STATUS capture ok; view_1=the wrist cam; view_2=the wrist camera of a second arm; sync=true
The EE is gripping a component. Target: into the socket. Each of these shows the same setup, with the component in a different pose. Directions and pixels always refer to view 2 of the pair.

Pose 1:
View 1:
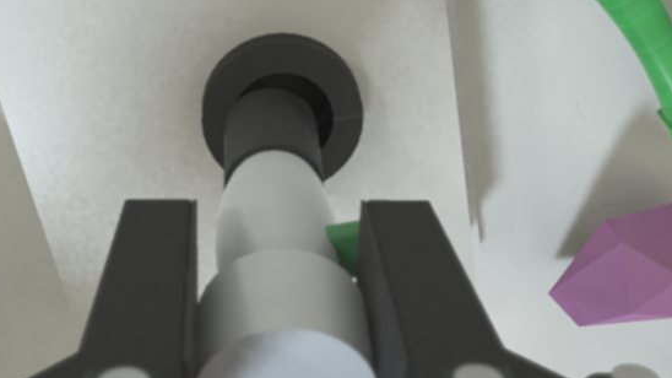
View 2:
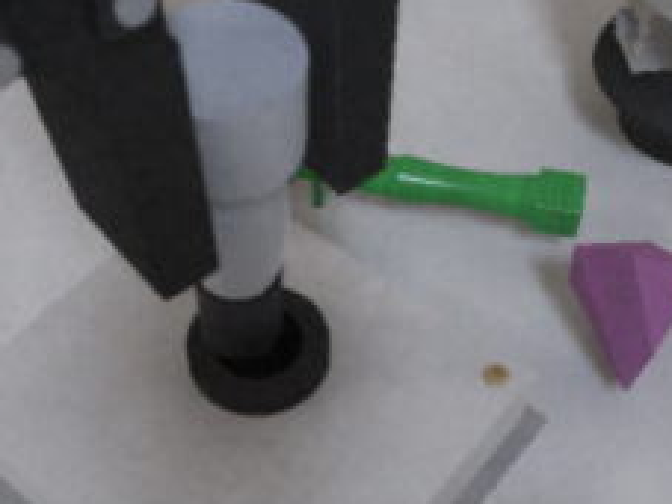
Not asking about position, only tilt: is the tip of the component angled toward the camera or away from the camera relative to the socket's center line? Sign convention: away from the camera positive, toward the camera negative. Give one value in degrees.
4
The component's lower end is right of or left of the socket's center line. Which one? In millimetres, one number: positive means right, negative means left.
-2.6
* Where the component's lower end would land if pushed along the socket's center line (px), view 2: (244, 343)
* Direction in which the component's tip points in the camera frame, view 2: [-0.04, 0.49, 0.87]

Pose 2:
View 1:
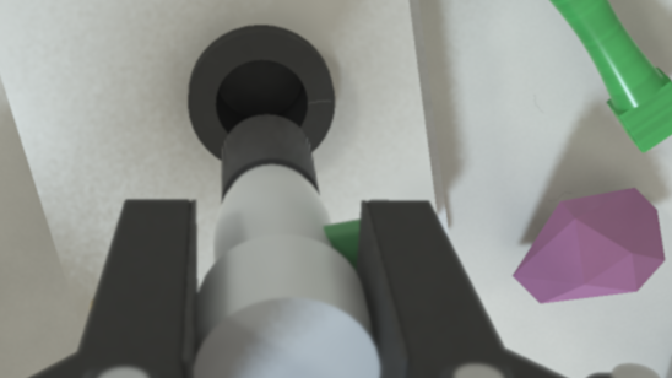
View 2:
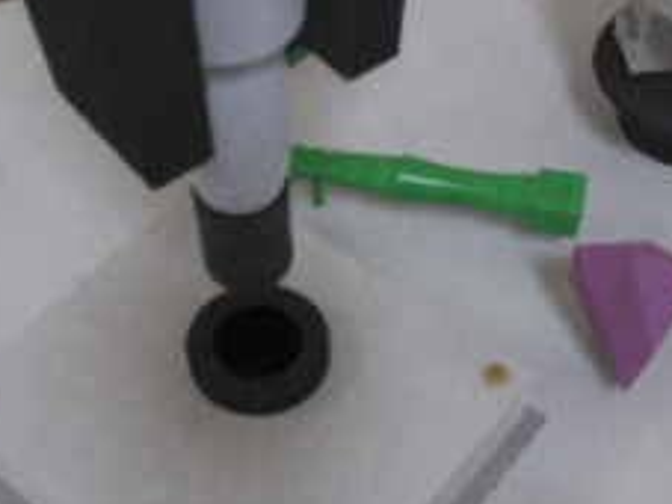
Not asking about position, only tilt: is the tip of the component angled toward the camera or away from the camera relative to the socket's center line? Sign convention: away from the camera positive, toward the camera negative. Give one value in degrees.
0
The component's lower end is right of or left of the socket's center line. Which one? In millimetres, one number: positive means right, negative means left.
0.0
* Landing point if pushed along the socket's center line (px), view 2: (257, 340)
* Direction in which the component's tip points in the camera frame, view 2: [0.00, 0.55, 0.84]

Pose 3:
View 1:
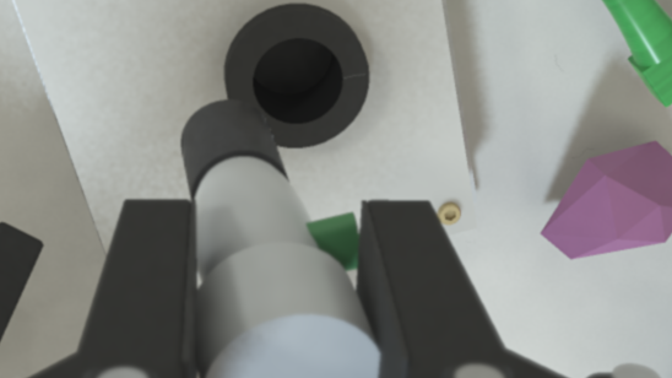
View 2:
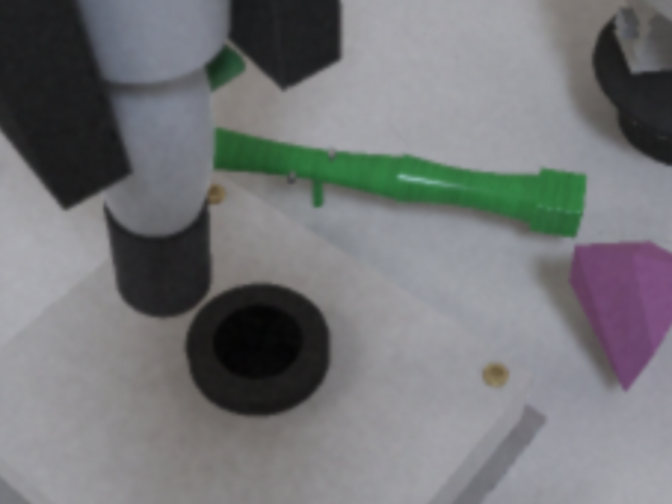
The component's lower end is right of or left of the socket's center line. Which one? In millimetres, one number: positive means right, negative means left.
-14.2
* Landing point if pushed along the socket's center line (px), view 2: (187, 377)
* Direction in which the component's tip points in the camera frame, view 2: [-0.08, 0.55, 0.83]

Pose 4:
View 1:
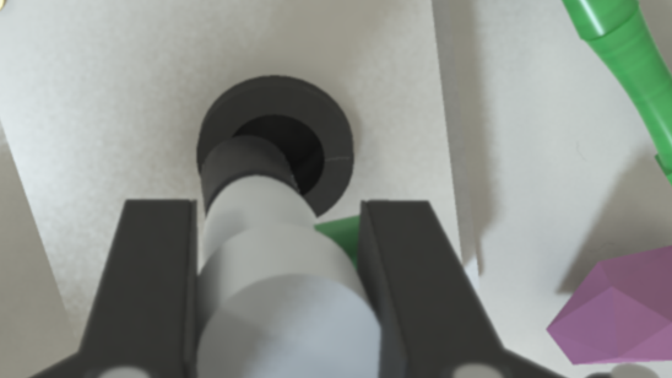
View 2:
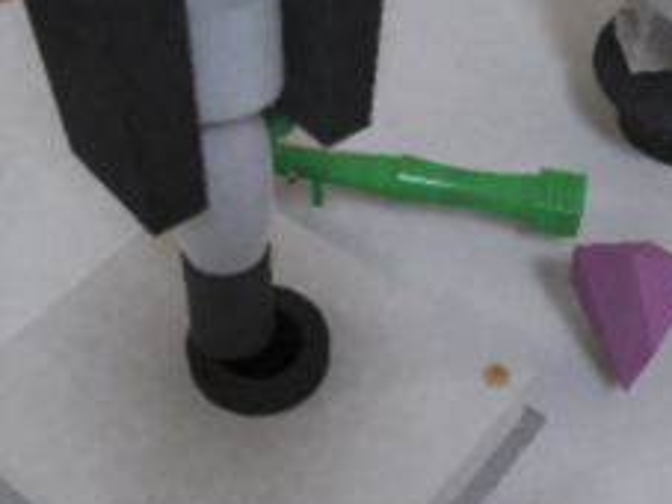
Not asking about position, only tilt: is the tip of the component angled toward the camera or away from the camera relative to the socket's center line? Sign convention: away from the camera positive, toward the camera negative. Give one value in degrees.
-11
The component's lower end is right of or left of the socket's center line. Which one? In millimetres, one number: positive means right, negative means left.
-4.3
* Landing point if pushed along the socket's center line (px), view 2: (236, 353)
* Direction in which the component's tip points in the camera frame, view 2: [0.00, 0.71, 0.71]

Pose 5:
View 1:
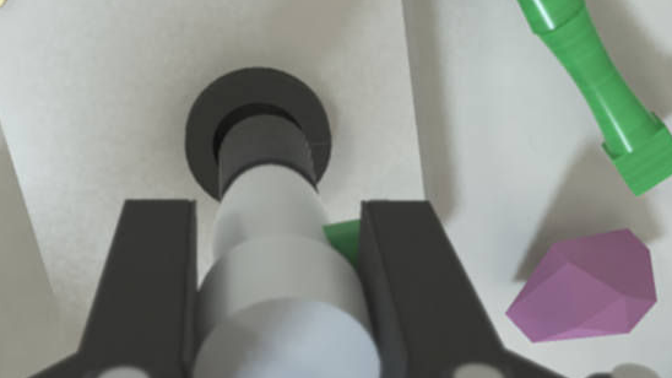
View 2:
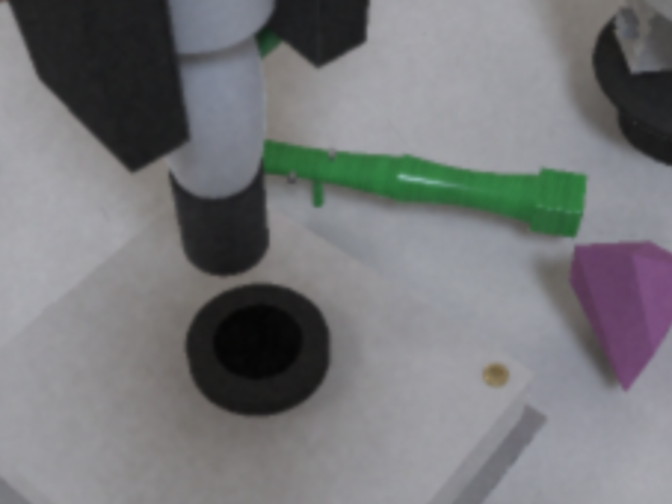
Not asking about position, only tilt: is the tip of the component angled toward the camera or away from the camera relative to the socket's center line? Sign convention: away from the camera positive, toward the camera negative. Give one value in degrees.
0
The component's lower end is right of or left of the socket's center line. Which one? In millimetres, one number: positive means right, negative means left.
-3.5
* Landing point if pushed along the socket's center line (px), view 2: (236, 316)
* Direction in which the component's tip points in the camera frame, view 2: [0.00, 0.55, 0.83]

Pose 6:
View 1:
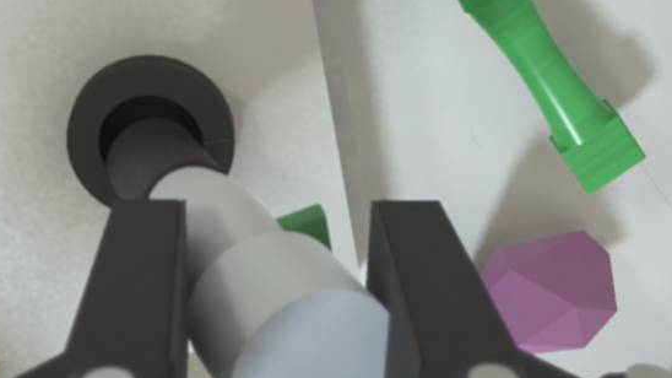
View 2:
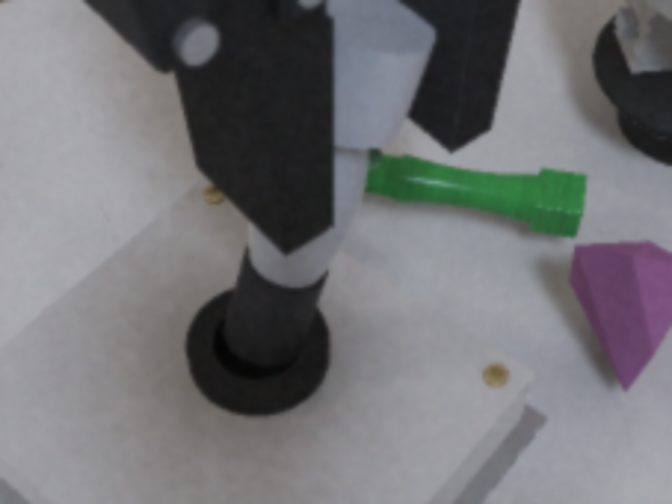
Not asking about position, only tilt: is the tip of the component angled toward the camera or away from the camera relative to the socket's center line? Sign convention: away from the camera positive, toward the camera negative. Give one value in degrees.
-11
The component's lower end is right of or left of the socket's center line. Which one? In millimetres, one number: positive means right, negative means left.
0.9
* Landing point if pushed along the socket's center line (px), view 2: (263, 346)
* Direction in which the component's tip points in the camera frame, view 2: [-0.27, 0.69, 0.67]
